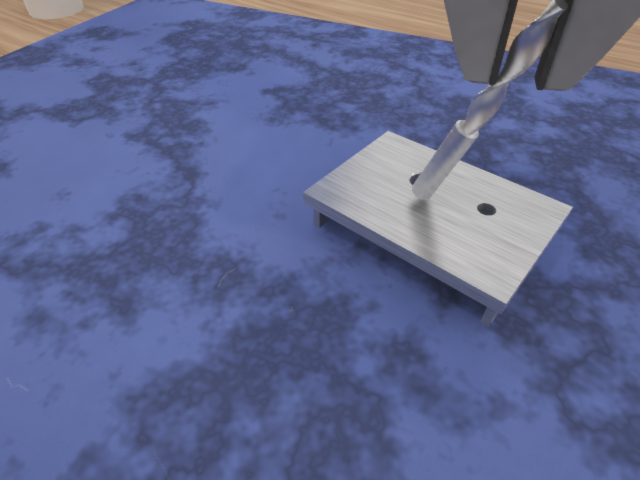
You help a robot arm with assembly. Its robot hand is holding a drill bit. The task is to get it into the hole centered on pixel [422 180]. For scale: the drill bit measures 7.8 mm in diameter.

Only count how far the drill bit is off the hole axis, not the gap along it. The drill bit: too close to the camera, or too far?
Too close
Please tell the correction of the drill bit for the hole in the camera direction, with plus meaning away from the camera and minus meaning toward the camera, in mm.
+11 mm
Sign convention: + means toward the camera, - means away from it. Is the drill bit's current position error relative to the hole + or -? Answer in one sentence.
The error is +.
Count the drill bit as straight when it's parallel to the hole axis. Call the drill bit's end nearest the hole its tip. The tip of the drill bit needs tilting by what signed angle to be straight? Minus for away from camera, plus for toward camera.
+7°
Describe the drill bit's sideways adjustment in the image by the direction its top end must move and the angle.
Left, 18°
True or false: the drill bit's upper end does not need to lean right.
true
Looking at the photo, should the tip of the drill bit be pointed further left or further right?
It should be pointed further right.
